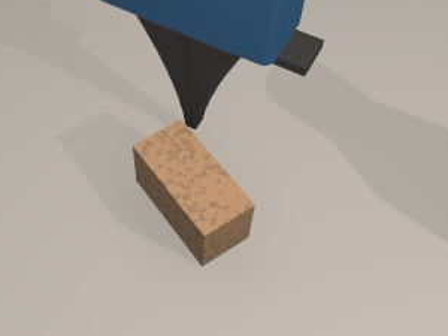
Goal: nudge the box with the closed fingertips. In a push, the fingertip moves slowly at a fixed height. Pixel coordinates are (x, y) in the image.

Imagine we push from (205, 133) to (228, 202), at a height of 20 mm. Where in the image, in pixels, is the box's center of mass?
(191, 191)

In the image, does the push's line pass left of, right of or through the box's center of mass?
Right of it

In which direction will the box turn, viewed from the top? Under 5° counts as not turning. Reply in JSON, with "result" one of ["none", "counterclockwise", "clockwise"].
{"result": "clockwise"}
